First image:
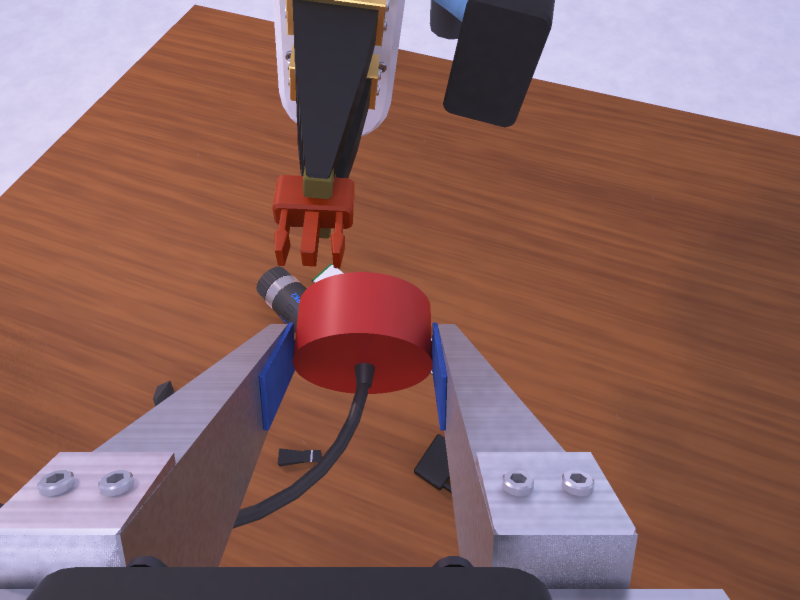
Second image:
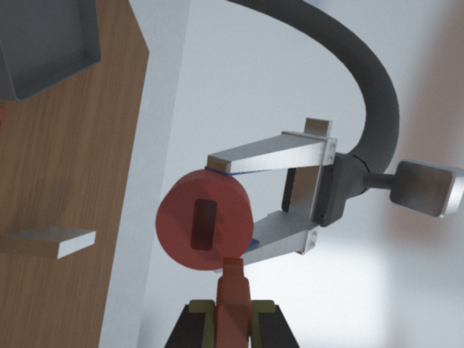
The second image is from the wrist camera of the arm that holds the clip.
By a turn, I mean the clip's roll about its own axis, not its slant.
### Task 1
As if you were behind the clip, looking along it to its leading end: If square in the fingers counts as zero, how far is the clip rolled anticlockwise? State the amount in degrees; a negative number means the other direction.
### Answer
-3
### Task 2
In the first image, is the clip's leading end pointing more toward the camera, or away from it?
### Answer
Toward
